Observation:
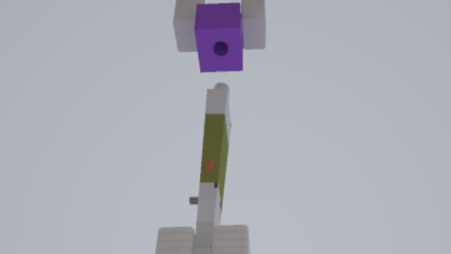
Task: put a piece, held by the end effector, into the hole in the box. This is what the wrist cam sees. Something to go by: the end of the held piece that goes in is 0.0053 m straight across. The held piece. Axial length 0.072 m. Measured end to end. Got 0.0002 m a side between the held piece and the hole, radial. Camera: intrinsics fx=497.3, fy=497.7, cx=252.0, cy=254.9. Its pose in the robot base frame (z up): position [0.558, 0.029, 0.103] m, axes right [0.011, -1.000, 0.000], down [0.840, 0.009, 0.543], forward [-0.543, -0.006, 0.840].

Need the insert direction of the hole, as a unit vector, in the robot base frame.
[-1.00, 0.00, 0.03]
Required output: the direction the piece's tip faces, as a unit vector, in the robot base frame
[-1.00, -0.04, -0.01]
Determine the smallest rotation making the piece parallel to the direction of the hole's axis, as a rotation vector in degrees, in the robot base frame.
[0, 2, -2]
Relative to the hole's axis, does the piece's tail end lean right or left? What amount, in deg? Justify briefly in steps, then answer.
Tip at [221, 88]
50 mm back along its center line: [209, 212]
If it were straight, that would be at [216, 207]
The difference has a component of 7.1 px left
At about 3.74 px/mm, that's 7.1 / 3.74 = 1.9 mm
Its tail end leans asin(1.9 / 50) = 2° that way, so its tip points right
=> 2° left
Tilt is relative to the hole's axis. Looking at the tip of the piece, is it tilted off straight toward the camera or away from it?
Toward
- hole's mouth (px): [220, 48]
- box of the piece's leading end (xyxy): [213, 82, 229, 95]
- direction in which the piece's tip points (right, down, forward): [0.03, -0.85, 0.53]
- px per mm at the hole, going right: 2.8
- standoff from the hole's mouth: 23.8 mm
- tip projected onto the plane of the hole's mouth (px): [223, 45]
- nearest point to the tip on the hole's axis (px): [219, 91]
